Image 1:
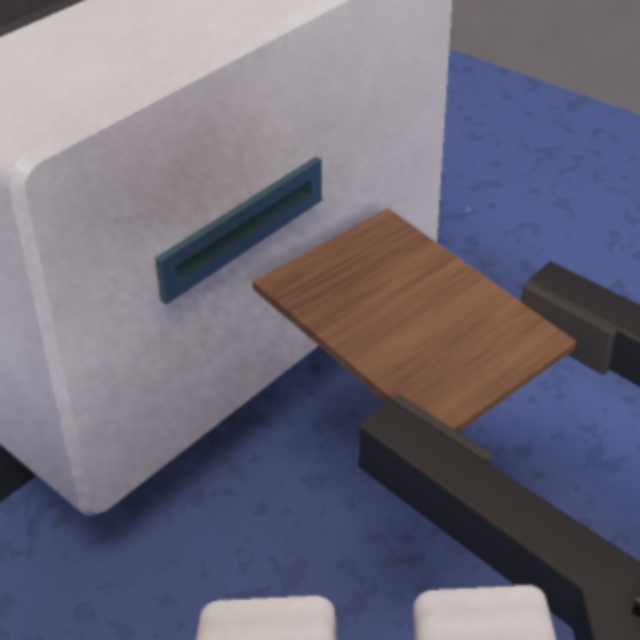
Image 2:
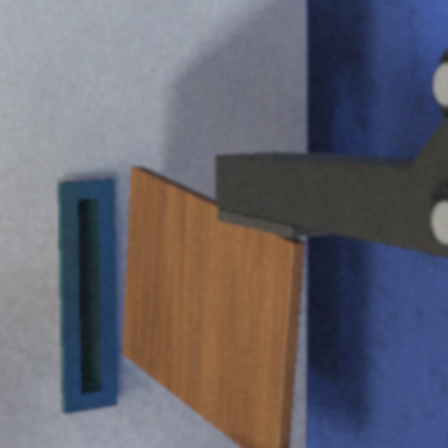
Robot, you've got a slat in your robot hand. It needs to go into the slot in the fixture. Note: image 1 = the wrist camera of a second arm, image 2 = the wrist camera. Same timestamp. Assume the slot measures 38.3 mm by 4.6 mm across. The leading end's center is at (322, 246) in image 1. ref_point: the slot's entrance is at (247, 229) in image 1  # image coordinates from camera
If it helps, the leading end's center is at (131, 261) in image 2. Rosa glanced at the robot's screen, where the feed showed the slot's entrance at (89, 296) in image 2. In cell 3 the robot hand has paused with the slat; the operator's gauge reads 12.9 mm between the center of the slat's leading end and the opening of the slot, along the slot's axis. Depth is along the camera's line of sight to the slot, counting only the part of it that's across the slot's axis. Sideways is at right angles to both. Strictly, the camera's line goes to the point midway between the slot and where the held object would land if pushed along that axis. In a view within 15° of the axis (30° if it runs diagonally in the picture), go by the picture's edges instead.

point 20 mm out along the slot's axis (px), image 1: (318, 271)
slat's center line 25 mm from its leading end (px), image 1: (404, 310)
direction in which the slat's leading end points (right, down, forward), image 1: [-0.68, -0.48, 0.55]
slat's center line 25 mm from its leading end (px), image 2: (197, 302)
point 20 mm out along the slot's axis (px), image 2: (134, 315)
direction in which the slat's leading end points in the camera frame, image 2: [-0.48, -0.20, 0.85]
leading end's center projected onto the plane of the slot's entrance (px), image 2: (102, 251)
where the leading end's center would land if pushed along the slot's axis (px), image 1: (277, 220)
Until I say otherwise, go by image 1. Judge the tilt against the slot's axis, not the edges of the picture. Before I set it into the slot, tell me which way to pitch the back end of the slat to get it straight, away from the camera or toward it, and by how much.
Away from the camera by 5°
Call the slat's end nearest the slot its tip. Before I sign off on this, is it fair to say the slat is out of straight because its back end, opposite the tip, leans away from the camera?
No
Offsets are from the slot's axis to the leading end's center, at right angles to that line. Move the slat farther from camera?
No
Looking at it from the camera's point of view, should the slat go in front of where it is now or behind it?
front
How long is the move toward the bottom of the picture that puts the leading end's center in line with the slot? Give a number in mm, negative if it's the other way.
5
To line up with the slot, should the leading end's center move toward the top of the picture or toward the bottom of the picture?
down
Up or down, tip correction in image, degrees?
Down 6°
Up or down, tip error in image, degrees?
Up 6°
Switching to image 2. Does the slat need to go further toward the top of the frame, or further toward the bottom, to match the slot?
Further toward the bottom
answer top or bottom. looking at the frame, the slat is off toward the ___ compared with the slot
top
